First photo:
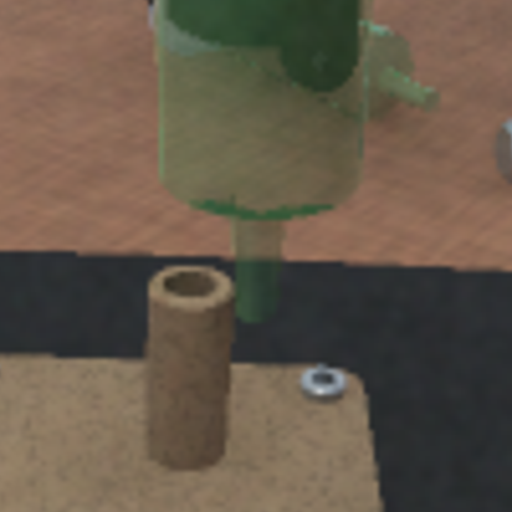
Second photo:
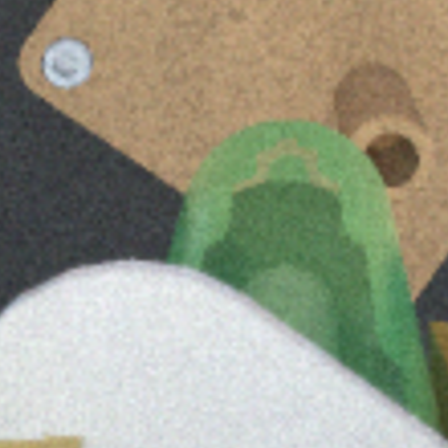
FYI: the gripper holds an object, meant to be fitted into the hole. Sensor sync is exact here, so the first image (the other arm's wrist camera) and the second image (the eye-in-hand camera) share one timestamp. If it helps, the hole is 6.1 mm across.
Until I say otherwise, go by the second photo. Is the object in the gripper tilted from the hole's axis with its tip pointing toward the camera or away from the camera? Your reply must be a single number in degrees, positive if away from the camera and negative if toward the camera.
3.4
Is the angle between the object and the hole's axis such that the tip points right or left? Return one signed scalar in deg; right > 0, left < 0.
1.1
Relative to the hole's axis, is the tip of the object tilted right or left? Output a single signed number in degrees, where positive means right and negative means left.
1.1
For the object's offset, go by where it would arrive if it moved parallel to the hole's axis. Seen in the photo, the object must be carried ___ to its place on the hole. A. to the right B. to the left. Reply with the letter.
A
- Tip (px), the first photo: (256, 311)
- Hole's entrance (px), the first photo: (191, 284)
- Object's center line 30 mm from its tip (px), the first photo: (263, 39)
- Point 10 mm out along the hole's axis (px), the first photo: (193, 202)
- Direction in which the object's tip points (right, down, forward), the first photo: [0.02, 0.81, 0.59]
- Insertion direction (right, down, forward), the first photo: [-0.01, 0.84, 0.54]
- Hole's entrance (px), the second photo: (390, 160)
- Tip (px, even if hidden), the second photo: (287, 174)
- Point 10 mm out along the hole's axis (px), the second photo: (400, 193)
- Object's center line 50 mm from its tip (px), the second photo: (282, 385)
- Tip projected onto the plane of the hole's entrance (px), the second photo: (287, 168)
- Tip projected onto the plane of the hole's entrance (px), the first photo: (255, 326)
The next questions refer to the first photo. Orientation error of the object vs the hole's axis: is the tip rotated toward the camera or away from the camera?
Away
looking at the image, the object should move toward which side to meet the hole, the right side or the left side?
the left side
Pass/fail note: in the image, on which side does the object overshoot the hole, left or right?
Right
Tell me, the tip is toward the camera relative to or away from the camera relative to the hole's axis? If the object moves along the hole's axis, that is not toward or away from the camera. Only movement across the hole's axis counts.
Toward
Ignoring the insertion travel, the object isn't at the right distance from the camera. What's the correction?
Move it farther from the camera.
